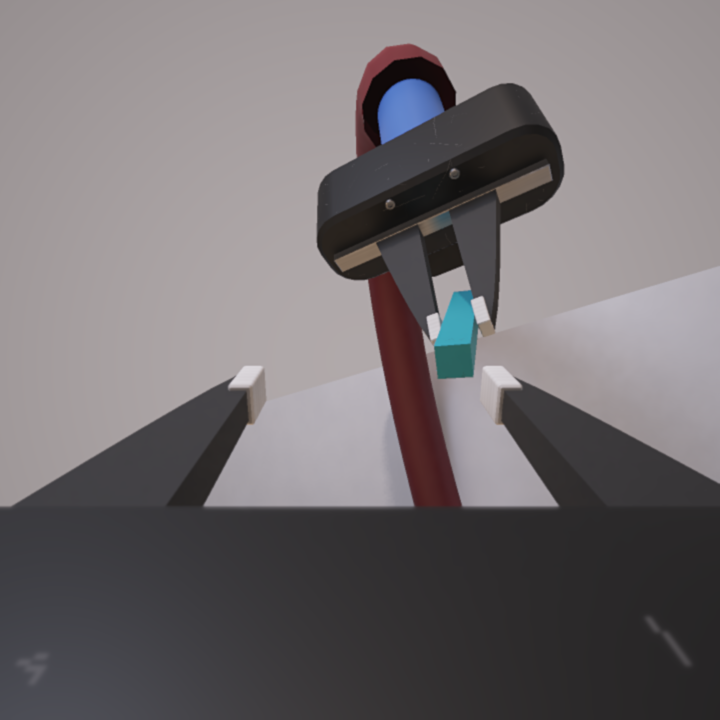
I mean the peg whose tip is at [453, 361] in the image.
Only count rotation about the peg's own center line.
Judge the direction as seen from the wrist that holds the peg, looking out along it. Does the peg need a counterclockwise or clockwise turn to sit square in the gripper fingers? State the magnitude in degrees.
Clockwise, 15°

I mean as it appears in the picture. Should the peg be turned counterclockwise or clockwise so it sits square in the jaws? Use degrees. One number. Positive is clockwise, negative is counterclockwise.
-15

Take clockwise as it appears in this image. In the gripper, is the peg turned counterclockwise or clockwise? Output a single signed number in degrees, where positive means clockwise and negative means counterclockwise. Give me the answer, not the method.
+15

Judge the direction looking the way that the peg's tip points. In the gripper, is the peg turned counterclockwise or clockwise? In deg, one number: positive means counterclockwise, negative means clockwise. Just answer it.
+15
